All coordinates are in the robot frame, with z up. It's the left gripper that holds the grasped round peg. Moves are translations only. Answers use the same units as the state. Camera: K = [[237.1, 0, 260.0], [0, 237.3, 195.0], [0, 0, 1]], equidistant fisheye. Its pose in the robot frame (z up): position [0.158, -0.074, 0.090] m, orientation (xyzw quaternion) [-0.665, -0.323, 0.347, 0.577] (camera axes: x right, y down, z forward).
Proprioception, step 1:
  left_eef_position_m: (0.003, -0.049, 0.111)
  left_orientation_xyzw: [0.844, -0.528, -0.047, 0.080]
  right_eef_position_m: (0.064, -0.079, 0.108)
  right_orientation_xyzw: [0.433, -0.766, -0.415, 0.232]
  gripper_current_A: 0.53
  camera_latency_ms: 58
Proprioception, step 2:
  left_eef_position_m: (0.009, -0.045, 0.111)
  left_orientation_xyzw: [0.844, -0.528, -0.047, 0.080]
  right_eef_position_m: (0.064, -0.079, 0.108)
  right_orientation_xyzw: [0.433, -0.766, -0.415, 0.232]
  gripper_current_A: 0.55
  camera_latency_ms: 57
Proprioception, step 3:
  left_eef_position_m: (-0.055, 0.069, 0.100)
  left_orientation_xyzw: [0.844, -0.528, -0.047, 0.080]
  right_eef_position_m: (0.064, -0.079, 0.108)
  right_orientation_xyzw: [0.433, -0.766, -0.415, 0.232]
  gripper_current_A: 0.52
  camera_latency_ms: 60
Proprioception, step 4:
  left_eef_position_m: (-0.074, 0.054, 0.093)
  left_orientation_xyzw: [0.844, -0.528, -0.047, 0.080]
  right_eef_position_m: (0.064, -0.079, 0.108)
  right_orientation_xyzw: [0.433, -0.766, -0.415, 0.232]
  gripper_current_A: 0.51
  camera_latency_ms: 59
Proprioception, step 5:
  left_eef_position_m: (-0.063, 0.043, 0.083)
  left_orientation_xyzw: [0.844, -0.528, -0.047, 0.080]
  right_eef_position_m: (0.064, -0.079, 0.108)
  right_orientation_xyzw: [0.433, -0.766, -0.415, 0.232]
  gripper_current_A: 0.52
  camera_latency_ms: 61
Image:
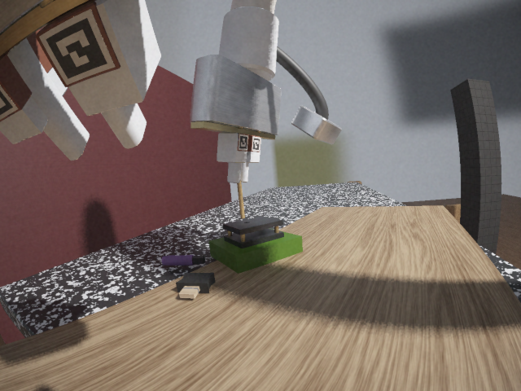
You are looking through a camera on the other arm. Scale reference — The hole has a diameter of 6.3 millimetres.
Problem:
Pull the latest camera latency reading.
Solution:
61 ms
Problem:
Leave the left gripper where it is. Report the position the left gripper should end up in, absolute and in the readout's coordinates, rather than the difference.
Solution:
(-0.063, 0.043, 0.083)
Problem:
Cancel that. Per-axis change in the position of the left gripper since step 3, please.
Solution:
(-0.008, -0.026, -0.017)
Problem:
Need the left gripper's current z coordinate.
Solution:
0.083
